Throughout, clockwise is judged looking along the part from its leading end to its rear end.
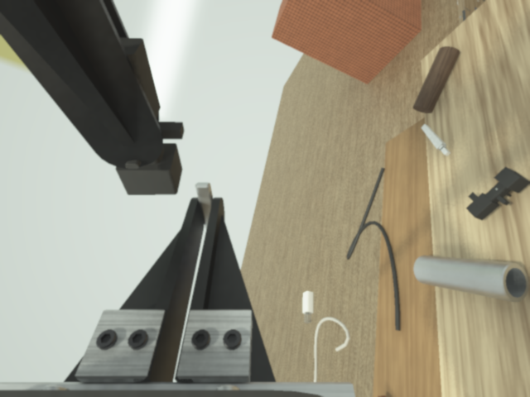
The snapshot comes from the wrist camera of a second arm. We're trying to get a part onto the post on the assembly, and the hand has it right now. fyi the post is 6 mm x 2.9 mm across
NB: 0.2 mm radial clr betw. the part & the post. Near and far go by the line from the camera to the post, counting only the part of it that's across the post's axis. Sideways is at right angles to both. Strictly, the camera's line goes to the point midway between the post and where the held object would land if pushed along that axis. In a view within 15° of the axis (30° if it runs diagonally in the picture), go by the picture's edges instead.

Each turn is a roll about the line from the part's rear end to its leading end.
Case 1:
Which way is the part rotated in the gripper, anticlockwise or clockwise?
Anticlockwise
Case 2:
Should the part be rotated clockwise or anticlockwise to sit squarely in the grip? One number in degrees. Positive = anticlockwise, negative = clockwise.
-16
